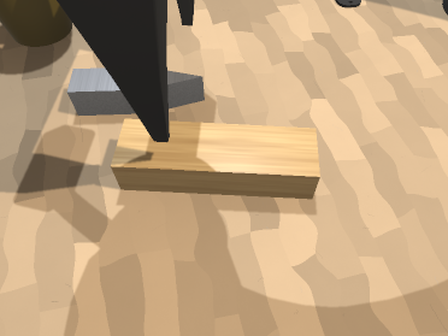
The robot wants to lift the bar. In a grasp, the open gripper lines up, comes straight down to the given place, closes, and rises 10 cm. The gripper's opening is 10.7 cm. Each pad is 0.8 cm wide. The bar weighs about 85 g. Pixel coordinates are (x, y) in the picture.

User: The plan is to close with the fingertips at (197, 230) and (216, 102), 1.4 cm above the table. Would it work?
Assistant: Yes
